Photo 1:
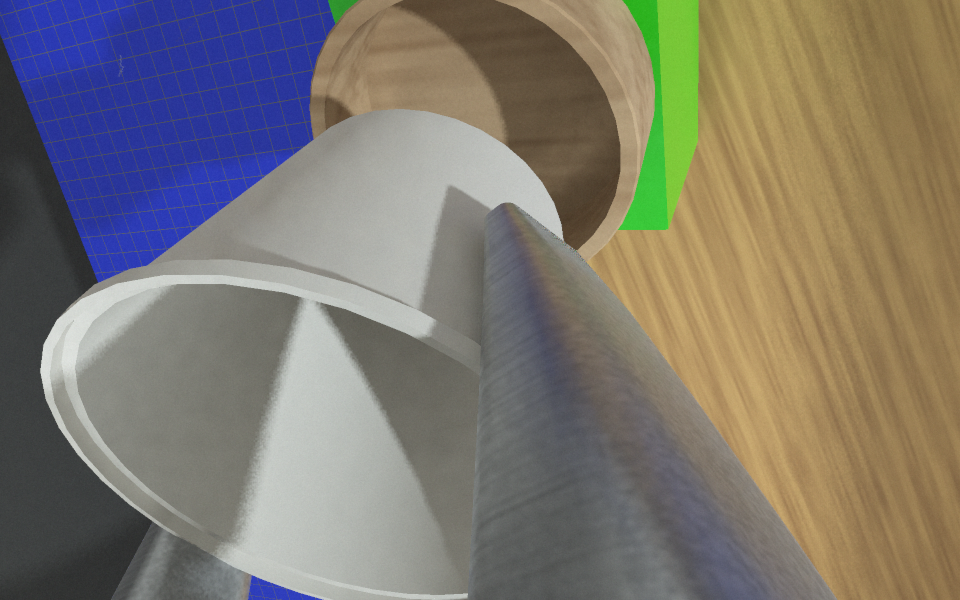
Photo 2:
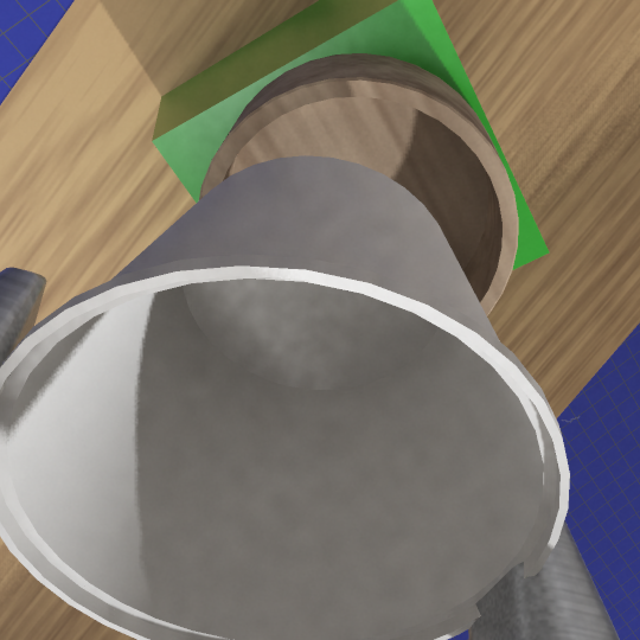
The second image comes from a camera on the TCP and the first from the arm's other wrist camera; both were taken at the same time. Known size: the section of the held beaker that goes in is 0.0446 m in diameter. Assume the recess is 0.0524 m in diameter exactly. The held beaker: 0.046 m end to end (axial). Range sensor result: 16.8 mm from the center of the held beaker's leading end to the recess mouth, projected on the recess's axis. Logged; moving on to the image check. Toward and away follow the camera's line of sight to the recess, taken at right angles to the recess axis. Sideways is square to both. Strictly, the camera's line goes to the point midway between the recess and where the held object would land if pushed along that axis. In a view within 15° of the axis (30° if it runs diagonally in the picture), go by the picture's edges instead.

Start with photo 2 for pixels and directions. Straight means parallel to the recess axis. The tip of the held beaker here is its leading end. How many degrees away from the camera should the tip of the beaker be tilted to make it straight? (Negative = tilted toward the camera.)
5.5°

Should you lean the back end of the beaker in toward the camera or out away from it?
toward

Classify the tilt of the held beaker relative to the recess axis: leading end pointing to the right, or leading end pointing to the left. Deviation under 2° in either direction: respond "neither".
neither

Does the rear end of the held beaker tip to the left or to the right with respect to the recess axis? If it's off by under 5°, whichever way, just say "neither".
neither
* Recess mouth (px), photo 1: [465, 153]
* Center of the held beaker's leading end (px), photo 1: [424, 237]
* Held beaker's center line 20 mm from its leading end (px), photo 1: [386, 324]
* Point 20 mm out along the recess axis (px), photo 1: [425, 216]
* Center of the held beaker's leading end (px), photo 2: [317, 286]
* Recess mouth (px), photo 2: [359, 243]
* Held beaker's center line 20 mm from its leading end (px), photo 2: [304, 363]
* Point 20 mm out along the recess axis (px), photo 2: [357, 294]
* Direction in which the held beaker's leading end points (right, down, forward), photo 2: [-0.02, -0.58, 0.82]
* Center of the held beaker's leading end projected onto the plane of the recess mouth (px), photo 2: [323, 243]
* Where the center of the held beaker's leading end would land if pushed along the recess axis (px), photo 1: [456, 184]

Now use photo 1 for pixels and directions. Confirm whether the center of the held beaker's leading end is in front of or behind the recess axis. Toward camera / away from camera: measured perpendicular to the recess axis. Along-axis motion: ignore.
Behind
